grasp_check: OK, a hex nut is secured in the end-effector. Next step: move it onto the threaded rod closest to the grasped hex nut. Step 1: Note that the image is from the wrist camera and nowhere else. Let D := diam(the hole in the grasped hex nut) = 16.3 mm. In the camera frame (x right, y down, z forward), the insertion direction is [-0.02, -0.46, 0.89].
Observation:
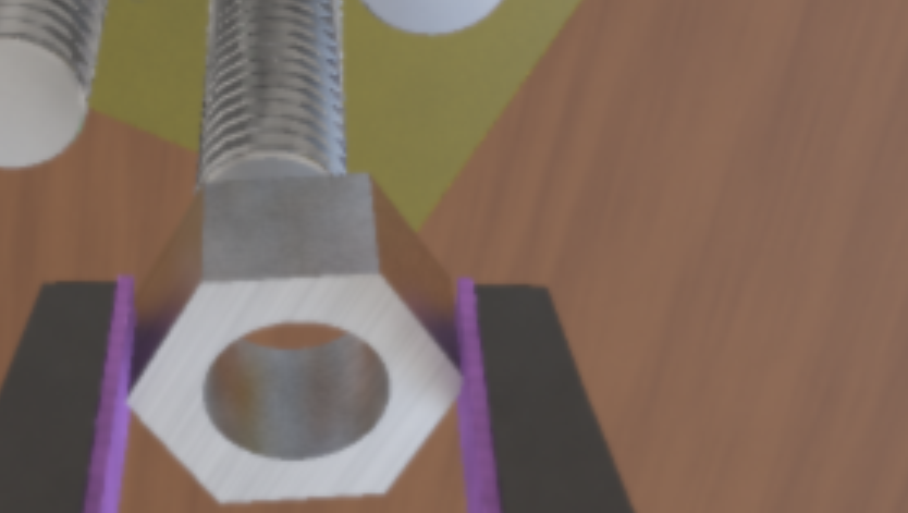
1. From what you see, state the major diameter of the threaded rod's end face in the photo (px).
144
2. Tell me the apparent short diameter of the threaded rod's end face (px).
113
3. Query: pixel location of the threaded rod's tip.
[271, 215]
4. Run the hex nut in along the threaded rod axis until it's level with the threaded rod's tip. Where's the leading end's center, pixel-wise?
[293, 201]
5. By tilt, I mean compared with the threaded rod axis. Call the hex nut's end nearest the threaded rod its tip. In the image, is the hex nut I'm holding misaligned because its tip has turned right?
No
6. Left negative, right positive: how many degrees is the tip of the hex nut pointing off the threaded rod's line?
-2°
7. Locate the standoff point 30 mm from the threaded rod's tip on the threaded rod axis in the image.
[265, 446]
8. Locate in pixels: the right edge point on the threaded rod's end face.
[343, 215]
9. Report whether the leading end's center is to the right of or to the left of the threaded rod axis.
Right
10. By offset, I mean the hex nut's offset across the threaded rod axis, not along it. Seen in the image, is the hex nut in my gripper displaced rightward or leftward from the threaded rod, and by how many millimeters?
Rightward, 2.2 mm
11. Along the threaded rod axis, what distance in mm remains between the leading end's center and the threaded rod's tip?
12.0 mm
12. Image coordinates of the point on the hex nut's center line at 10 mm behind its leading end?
[295, 362]
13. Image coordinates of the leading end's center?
[292, 284]
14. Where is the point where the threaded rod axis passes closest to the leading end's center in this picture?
[269, 298]
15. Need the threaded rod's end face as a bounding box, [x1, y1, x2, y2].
[198, 157, 342, 270]
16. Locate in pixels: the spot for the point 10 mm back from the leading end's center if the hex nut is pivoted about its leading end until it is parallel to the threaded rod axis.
[292, 362]
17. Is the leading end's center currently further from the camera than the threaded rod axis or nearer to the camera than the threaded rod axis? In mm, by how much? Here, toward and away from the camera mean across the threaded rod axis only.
1.8 mm nearer
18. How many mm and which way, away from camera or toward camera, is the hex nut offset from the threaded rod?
1.8 mm toward the camera.
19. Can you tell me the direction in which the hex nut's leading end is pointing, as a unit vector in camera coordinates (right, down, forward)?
[-0.05, -0.46, 0.89]
